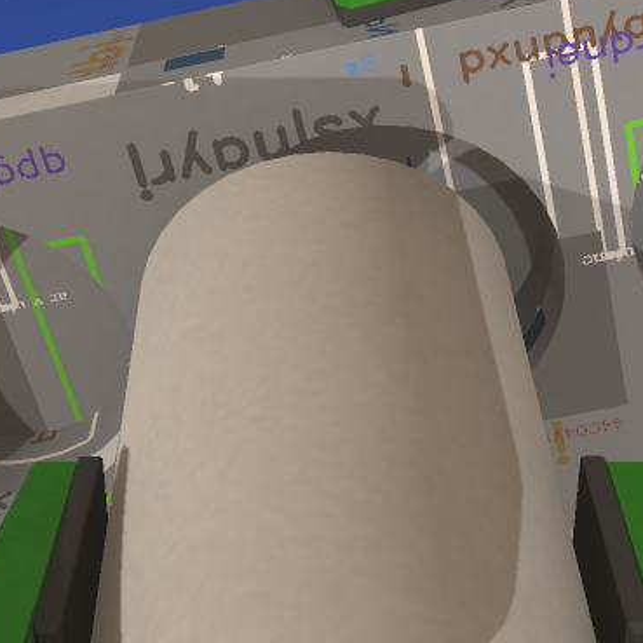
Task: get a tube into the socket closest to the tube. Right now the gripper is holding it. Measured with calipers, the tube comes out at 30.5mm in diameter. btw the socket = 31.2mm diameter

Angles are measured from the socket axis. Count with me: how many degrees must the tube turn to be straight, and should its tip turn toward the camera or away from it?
7 degrees, away from the camera.

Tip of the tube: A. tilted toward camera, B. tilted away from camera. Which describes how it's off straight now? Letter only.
A

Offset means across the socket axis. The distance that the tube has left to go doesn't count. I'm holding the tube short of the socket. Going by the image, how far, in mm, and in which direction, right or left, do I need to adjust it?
4.7 mm, right

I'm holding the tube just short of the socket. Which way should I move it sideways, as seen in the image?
Right.
